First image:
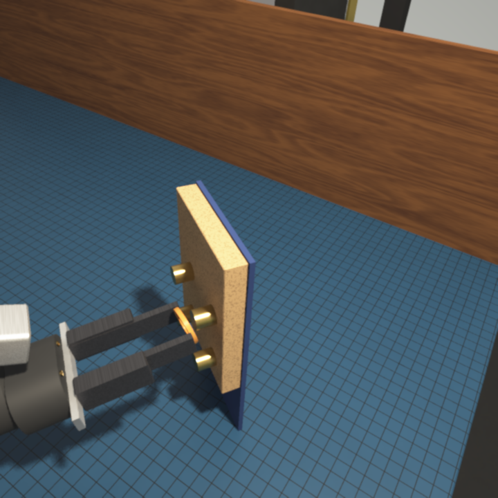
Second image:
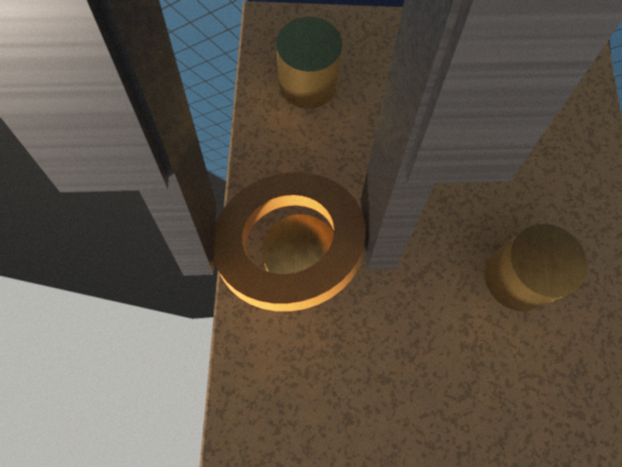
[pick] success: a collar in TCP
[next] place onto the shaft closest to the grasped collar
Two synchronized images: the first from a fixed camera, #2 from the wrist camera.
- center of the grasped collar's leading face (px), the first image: [187, 324]
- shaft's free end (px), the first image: [193, 320]
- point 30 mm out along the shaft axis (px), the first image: [161, 329]
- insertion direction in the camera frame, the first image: [0.91, -0.23, 0.35]
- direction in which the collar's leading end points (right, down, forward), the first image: [0.82, -0.49, 0.29]
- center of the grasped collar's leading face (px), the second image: [290, 241]
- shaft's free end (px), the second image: [300, 250]
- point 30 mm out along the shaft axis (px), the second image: [300, 207]
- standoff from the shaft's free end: 6 mm
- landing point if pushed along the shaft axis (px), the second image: [290, 249]
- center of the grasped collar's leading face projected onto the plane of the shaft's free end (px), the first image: [194, 322]

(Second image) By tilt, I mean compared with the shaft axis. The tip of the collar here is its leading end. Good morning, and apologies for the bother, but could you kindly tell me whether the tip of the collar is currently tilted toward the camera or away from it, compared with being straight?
Toward

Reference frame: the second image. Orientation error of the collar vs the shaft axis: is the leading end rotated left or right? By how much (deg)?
right, 8°
